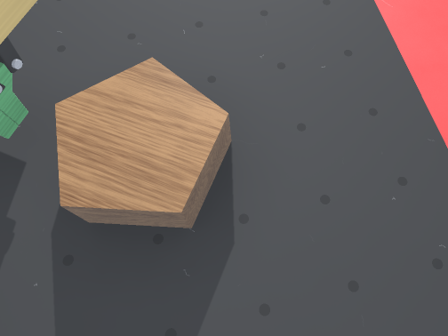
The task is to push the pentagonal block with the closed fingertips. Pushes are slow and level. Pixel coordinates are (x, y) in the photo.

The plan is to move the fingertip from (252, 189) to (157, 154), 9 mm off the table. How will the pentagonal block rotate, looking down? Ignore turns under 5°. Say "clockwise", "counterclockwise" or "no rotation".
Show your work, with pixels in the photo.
In the photo, it goes mostly left.
The center of mass is at (144, 147). Projected to the push's height, it's at (148, 152).
The push's line passes through the center of mass.
Pushing left, through the center of mass, slides it with almost no turn.
Answer: no rotation
